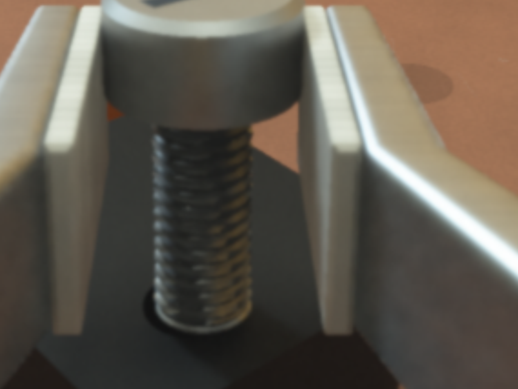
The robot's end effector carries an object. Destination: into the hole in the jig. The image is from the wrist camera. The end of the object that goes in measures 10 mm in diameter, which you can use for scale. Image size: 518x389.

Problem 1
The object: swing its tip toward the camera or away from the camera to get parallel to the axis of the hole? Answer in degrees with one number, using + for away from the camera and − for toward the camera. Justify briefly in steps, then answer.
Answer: If it were straight, the object would be seen about 51° from end-on
It's seen about 56° from end-on
Its top leans 56 - 51 = 5° away from the camera, so its tip points toward the camera
=> 5
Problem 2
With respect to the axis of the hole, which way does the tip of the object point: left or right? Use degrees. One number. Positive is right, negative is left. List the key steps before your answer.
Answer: Tip at (202, 308)
30 mm back along its center line: (202, 35)
If it were straight, that would be at (195, 47)
The difference has a component of 8.1 px right
At about 10.75 px/mm, that's 8.1 / 10.75 = 0.8 mm
Its top leans asin(0.8 / 30) = 2° that way, so its tip points left
=> -2
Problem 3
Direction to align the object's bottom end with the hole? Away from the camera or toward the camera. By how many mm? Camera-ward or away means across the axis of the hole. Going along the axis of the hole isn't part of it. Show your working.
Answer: Tip at (202, 308), hole at (193, 304)
Gap along the axis ≈ 0.6 mm
Pushed straight in, it lands at (202, 312)
Its miss has a component of 8.8 px toward the camera
Scale that way ≈ 6.31 px/mm
Offset = 8.8 / 6.31 = 1.4 mm
=> away, 1.4 mm
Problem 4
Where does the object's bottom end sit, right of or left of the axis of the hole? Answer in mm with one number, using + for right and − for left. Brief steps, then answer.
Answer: Tip at (202, 308), hole at (193, 304)
Gap along the axis ≈ 0.6 mm
Pushed straight in, it lands at (202, 312)
Its miss has a component of 9.0 px right
Scale that way ≈ 9.68 px/mm
Offset = 9.0 / 9.68 = 0.9 mm
=> 0.9
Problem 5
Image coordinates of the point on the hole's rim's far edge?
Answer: (192, 272)
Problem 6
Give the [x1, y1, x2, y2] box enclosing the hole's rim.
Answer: [142, 272, 244, 338]
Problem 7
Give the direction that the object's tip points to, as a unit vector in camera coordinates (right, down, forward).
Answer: [0.00, 0.94, 0.34]
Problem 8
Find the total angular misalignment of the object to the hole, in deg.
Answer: 5°
